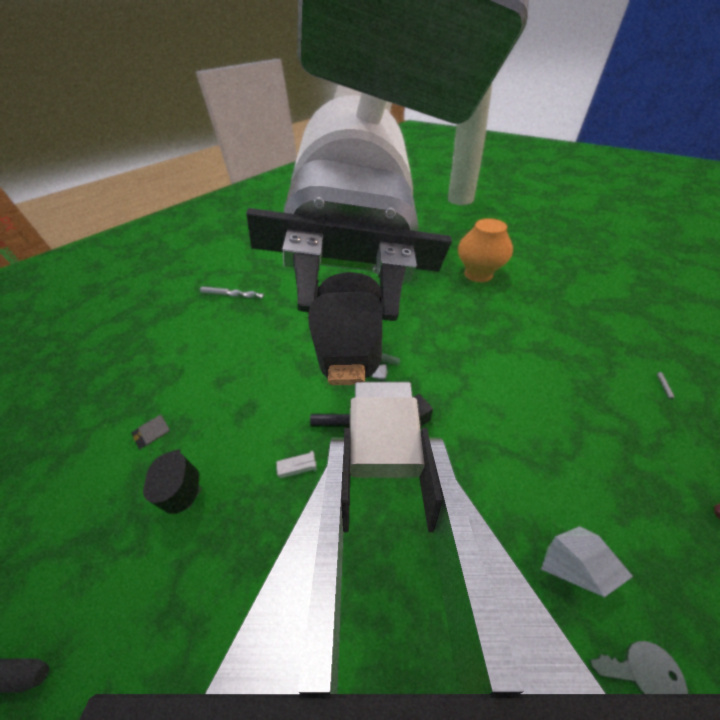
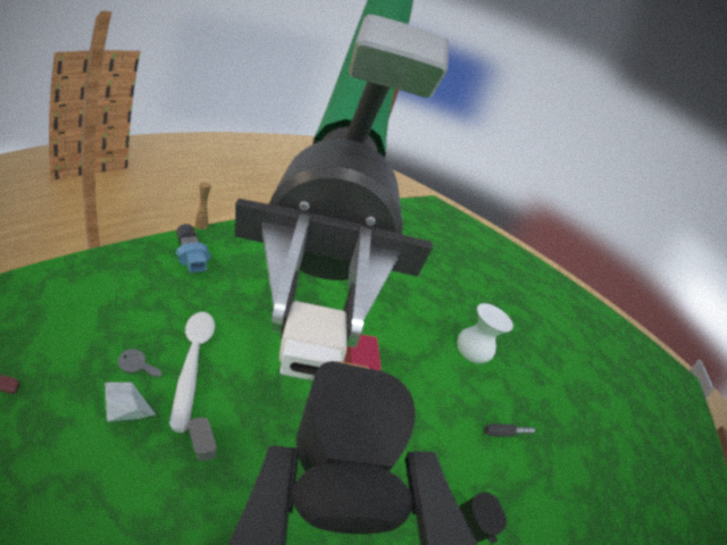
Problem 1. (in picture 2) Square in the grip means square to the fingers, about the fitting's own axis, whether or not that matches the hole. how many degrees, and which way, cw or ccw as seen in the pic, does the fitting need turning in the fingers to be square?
11° ccw
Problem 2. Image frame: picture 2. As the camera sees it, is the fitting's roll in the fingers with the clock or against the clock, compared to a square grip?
with the clock
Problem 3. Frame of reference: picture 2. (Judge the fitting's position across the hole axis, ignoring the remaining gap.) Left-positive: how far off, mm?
-13 mm
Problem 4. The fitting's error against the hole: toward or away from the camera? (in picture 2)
Toward
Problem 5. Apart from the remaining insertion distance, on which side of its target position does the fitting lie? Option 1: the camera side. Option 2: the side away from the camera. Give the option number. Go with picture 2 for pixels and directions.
1
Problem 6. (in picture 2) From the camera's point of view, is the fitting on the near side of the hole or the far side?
The near side.
